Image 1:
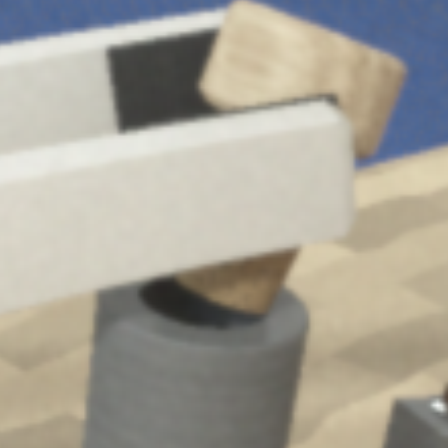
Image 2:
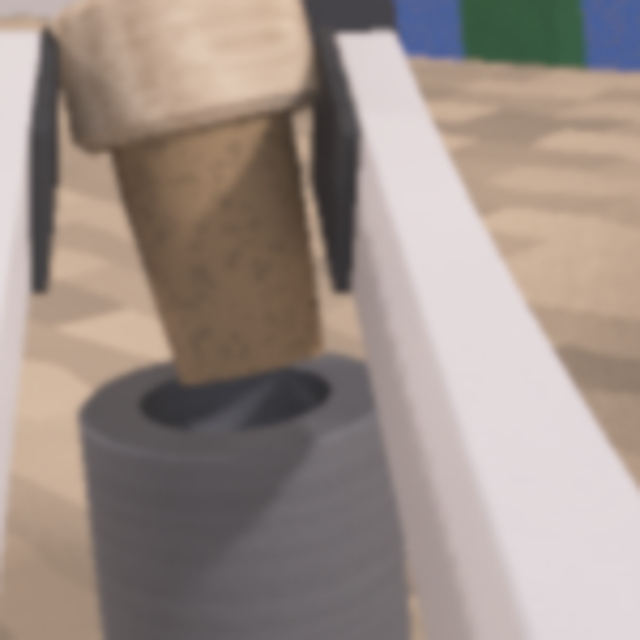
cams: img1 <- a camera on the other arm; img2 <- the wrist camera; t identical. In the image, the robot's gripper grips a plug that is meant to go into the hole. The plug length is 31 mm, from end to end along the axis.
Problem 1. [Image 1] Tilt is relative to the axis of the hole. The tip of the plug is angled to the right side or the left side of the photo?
It is angled to the left side.

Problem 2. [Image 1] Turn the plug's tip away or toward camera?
away

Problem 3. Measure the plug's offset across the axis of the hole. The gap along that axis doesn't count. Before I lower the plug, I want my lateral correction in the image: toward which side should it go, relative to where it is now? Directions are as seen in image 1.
The left.

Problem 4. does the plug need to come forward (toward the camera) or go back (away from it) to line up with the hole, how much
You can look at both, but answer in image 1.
back, 1 mm

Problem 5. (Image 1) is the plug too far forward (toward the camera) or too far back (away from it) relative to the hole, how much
too far forward, 1 mm
